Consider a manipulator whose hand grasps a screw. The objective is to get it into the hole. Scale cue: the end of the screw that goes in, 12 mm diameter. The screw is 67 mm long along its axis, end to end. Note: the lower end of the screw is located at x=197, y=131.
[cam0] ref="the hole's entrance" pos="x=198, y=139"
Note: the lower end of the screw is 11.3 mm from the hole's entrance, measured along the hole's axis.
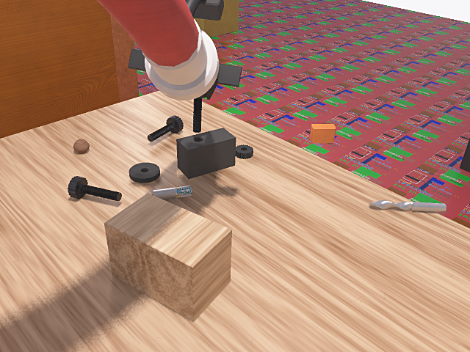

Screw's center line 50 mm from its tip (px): x=197, y=98
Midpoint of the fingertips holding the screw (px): x=197, y=93
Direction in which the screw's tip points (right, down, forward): [-0.07, 0.84, 0.54]
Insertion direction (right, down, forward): [-0.03, 0.84, 0.54]
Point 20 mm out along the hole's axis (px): x=198, y=126
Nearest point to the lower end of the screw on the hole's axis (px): x=198, y=132
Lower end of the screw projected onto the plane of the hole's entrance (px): x=197, y=138
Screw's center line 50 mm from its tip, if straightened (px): x=196, y=98
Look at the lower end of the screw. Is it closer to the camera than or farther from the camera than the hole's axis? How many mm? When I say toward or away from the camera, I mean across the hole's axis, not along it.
Can't tell exactly from this view: probably between 4.0 mm closer and 9.0 mm farther. I'd look again from closer, or from another side.
